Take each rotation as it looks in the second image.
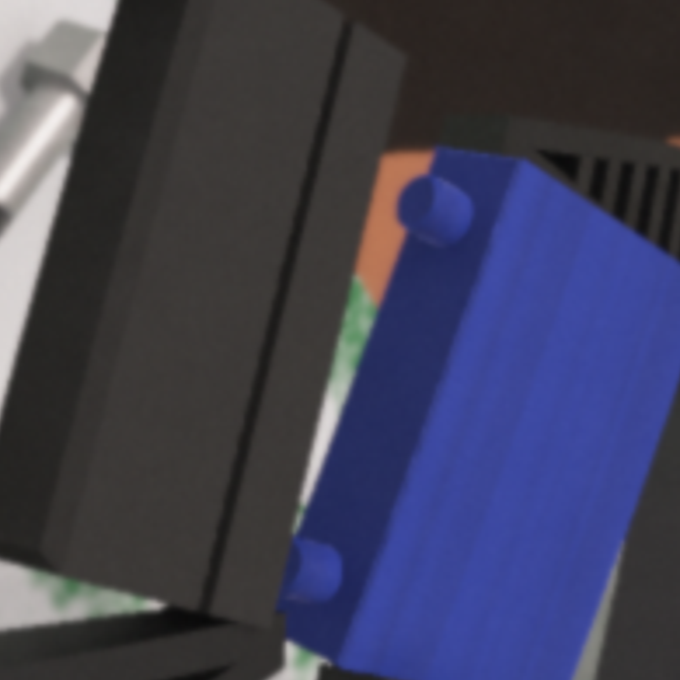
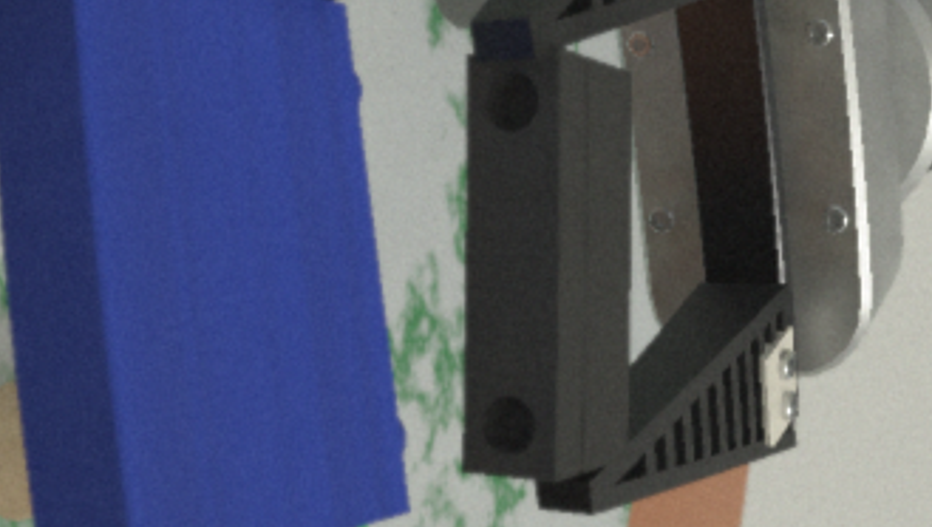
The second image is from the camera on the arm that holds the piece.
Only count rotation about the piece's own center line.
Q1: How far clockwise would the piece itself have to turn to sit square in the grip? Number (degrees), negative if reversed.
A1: +9
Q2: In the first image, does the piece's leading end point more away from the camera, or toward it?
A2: Toward
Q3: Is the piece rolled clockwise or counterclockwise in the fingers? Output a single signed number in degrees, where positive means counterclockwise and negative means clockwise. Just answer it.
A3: +9
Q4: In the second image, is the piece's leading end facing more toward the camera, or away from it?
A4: Away
